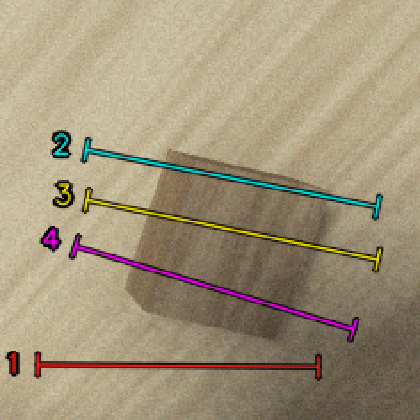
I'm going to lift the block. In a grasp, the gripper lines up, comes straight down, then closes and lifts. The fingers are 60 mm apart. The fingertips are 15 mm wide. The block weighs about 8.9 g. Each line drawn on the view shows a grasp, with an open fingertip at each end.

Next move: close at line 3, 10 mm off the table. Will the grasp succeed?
Yes
